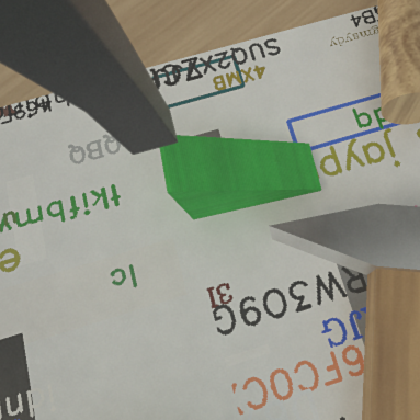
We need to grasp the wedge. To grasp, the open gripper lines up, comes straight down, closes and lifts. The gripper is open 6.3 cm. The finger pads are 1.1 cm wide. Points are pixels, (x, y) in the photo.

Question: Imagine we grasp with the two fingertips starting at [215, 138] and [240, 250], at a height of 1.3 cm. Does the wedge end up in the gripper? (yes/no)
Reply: yes
